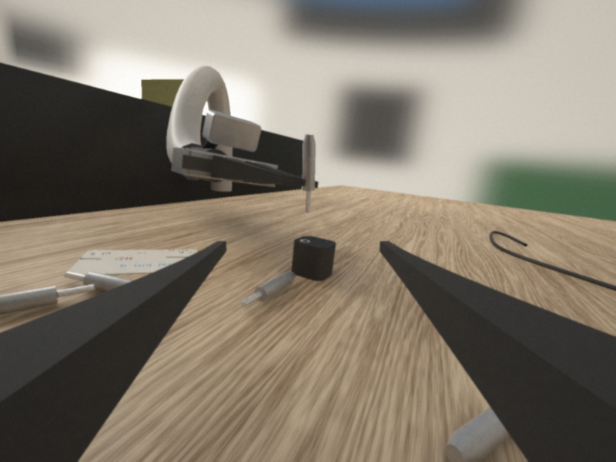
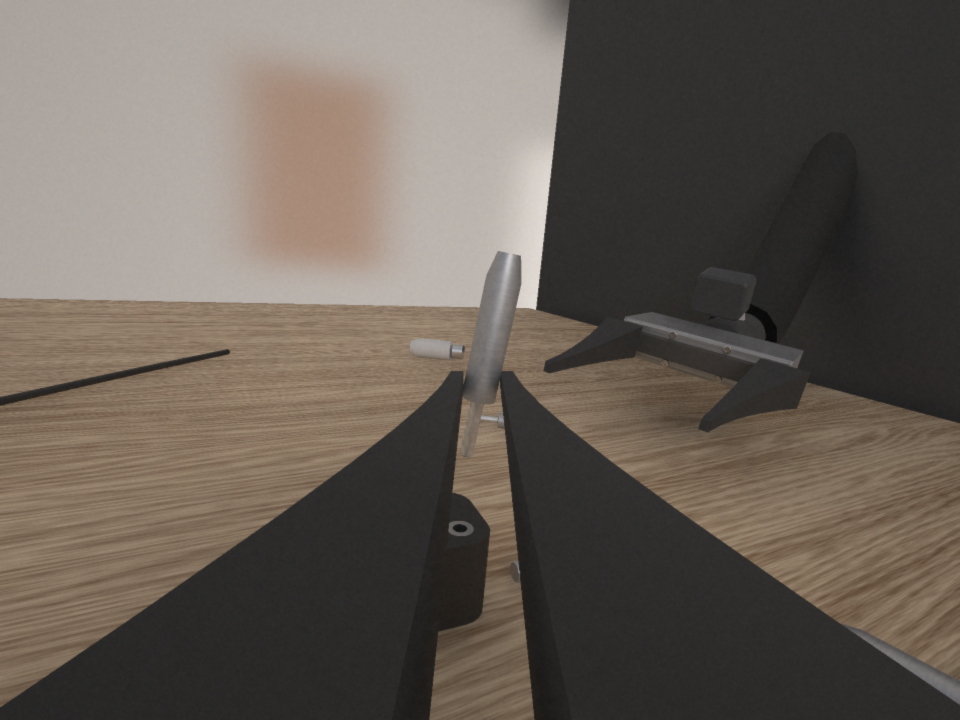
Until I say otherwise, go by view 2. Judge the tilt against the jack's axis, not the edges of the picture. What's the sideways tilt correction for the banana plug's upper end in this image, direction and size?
Left, 7°
